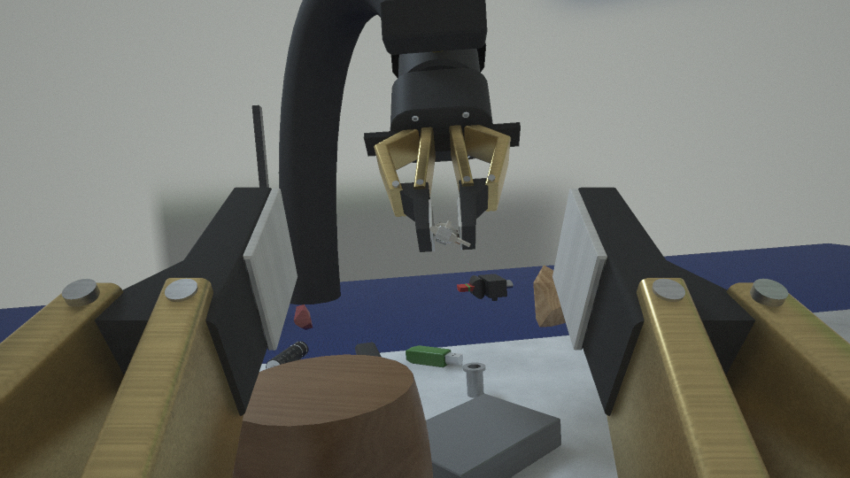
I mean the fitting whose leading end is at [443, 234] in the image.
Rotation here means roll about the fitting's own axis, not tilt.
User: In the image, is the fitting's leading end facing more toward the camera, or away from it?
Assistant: toward
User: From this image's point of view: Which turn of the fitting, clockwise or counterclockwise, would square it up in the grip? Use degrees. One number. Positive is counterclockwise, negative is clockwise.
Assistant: 28
